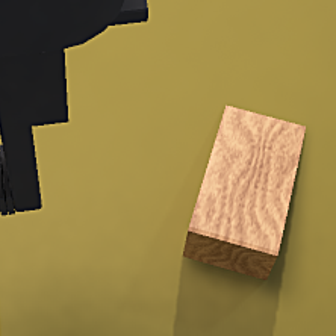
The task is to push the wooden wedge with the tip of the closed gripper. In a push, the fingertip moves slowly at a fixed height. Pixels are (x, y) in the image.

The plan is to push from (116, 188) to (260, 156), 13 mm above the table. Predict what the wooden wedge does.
It slides, and turns clockwise by about 45° (seen from above).

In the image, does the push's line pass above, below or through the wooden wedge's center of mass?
Above it

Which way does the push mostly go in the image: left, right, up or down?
right
